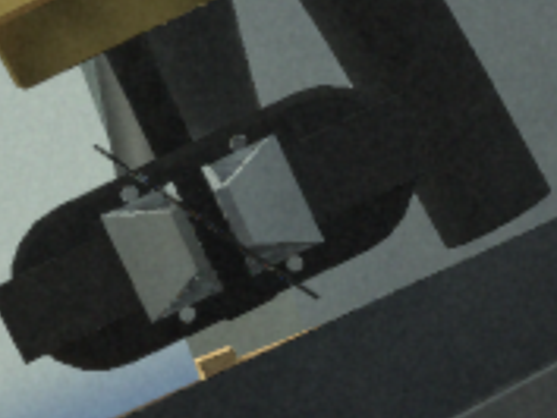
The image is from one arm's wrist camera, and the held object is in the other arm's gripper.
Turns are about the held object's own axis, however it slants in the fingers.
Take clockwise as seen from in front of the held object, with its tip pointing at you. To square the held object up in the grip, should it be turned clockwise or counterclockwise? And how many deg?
30° clockwise
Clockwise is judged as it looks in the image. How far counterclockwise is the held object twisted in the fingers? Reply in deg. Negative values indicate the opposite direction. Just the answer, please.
+30
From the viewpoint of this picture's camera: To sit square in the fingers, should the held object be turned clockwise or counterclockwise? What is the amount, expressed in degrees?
30° clockwise
